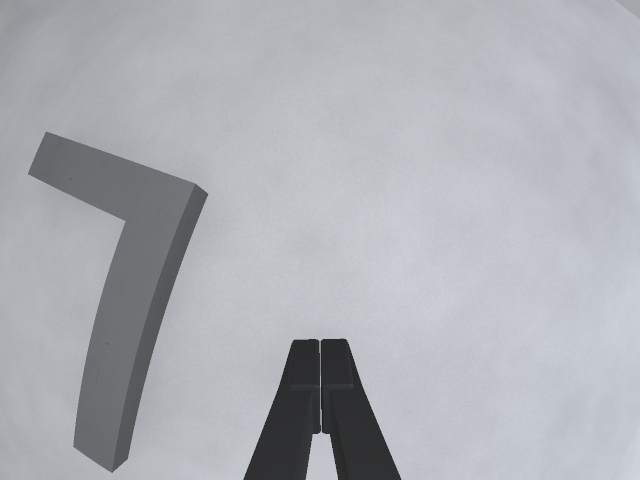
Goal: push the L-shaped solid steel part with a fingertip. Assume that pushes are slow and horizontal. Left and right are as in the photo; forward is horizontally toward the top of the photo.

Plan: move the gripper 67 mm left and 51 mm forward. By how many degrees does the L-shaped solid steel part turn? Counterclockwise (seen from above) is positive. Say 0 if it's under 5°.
26

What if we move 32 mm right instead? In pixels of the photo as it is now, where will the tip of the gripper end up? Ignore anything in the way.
[425, 359]

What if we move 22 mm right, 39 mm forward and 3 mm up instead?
[396, 231]
